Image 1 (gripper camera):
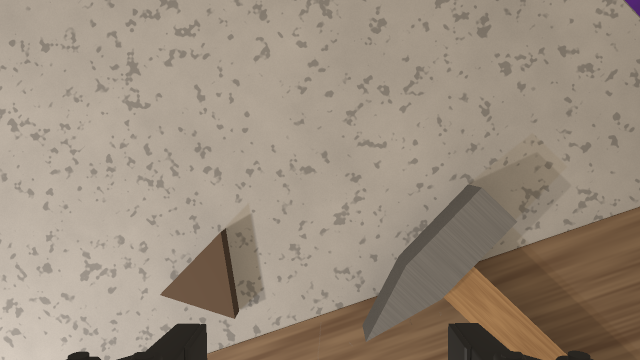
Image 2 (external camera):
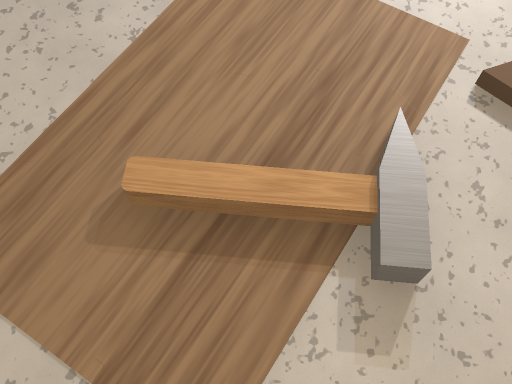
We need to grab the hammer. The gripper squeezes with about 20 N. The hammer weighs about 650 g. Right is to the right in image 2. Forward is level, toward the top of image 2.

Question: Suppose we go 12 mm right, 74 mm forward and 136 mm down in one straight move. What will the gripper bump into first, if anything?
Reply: Nothing
